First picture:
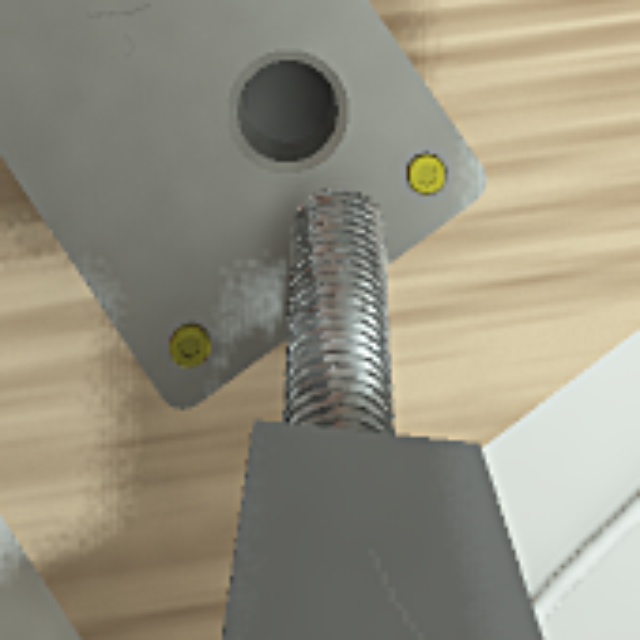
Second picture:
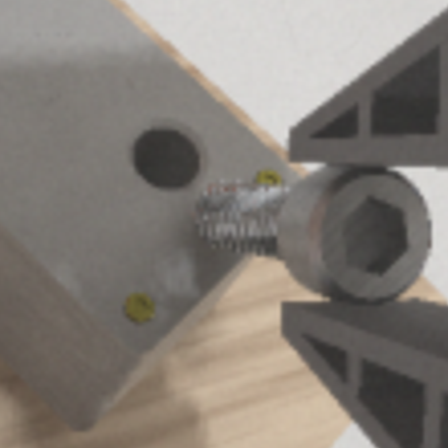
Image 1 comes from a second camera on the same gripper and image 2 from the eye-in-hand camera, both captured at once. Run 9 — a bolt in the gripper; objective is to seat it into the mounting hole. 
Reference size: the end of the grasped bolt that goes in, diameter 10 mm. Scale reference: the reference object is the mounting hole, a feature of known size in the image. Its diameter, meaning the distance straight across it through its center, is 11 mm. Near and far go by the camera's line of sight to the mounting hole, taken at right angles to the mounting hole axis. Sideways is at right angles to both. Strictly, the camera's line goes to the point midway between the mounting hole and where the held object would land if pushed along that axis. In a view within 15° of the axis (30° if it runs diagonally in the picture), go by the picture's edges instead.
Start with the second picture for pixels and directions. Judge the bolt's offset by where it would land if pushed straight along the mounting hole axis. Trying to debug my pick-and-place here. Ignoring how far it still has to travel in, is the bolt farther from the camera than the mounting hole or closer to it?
Closer
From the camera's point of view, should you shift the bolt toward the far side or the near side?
The far side
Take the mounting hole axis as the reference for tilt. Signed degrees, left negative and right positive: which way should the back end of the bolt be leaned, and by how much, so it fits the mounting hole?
-17°
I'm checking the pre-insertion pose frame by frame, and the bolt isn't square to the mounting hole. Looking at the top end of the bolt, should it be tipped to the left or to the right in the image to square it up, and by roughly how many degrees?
To the left, about 17°
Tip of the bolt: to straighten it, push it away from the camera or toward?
Toward
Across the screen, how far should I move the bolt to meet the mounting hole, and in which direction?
12 mm to the left
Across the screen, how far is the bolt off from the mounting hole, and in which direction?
12 mm to the right
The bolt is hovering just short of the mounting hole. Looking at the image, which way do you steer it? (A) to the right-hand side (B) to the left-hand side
B
